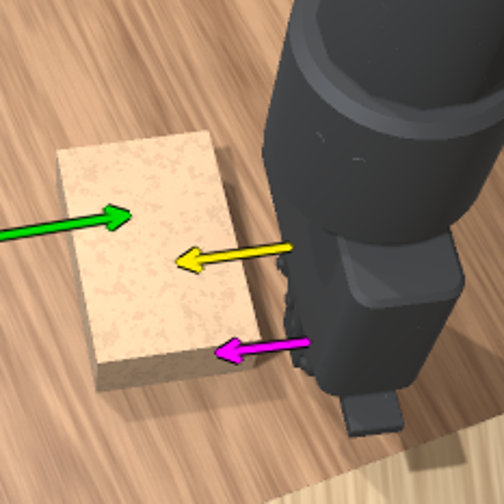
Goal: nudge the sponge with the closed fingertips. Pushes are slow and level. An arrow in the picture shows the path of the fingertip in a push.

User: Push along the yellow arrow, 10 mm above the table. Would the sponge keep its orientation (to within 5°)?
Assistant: Yes
